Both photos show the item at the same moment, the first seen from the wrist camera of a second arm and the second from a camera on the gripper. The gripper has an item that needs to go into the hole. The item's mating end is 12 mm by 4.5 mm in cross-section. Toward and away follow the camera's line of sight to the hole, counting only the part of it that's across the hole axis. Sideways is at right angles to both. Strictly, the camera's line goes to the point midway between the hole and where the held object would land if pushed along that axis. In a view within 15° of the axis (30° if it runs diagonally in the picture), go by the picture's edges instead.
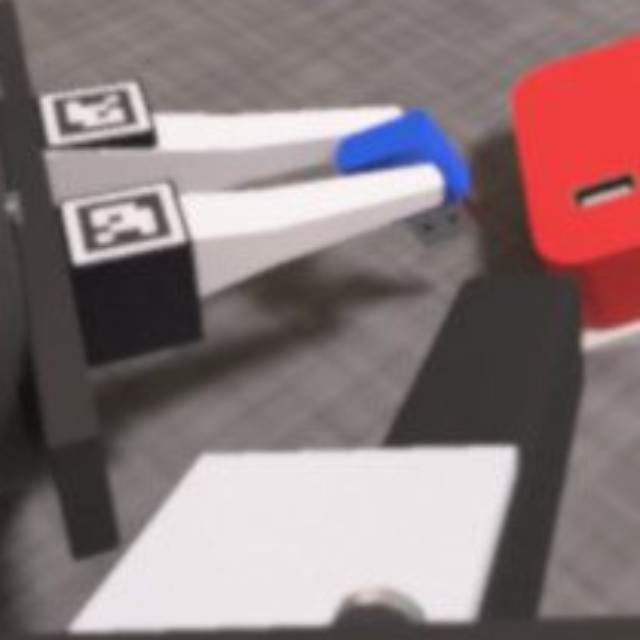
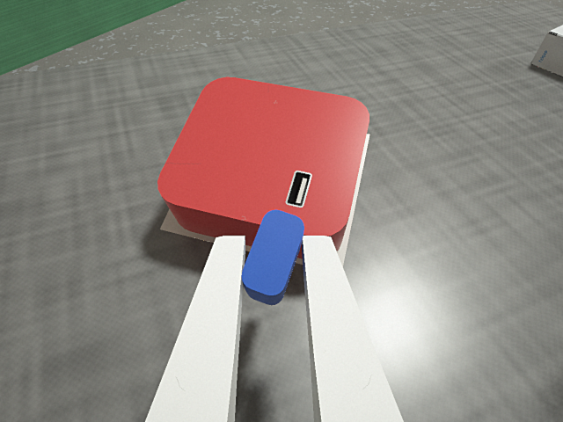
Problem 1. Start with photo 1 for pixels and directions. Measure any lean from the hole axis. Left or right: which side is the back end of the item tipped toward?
Left
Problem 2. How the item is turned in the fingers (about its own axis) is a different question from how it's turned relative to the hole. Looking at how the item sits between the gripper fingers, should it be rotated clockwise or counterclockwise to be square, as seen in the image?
Counterclockwise
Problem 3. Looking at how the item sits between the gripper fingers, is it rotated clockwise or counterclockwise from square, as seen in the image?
Clockwise
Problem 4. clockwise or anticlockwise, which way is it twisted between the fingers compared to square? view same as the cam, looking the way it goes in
clockwise
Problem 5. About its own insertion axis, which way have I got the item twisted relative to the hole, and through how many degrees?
Clockwise, through 4.4 degrees.
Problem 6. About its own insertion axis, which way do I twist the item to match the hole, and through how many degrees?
Counterclockwise, through 4.4 degrees.
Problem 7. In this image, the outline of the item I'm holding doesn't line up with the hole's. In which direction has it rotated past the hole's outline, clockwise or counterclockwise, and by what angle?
Clockwise, 4.4°.
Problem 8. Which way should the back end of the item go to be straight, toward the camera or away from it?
Away from the camera, by 3.8°.
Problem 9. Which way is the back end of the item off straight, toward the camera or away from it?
Toward the camera, by 3.8°.
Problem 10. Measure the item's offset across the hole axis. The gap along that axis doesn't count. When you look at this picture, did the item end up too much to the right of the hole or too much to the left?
left
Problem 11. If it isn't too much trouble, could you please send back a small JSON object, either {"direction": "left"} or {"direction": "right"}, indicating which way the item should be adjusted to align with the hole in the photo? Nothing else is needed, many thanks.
{"direction": "right"}
